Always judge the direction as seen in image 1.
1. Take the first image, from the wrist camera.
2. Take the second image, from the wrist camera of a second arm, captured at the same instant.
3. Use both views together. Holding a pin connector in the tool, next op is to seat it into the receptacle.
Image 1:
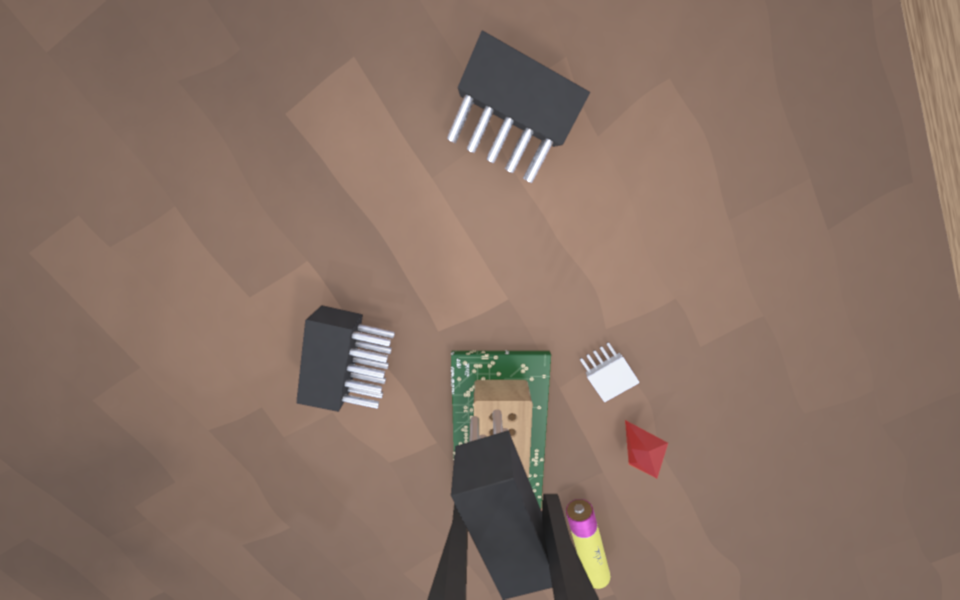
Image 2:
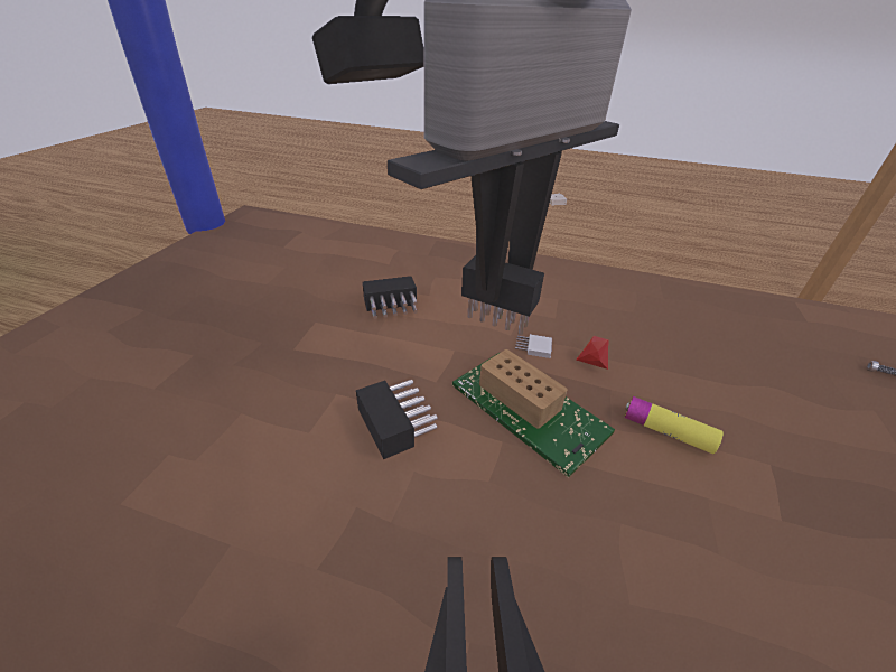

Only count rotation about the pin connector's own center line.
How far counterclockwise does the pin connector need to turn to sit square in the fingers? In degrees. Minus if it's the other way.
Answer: -20
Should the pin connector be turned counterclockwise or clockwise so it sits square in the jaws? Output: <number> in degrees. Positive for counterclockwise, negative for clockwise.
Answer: -20
